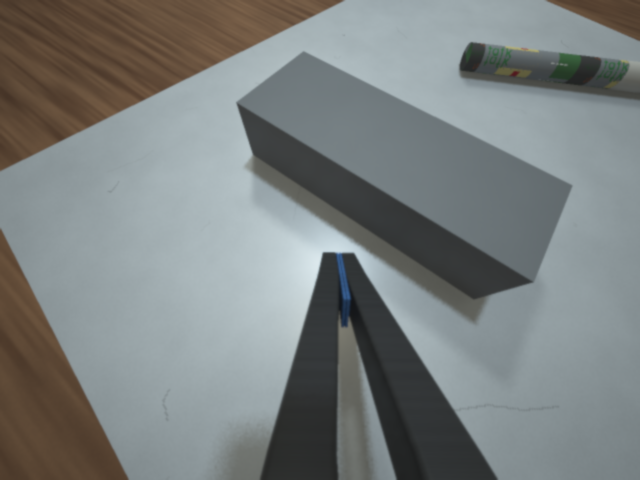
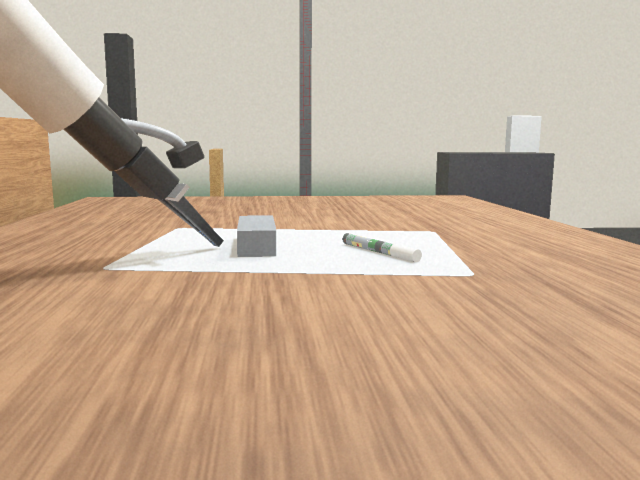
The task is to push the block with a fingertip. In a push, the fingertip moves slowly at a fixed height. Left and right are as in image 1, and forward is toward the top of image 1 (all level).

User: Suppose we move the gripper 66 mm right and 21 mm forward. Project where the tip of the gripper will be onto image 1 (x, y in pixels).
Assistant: (472, 223)

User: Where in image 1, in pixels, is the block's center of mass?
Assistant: (383, 167)

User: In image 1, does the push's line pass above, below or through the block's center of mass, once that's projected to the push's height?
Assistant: Below it

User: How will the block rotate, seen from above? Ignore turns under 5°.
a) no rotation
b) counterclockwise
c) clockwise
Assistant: b
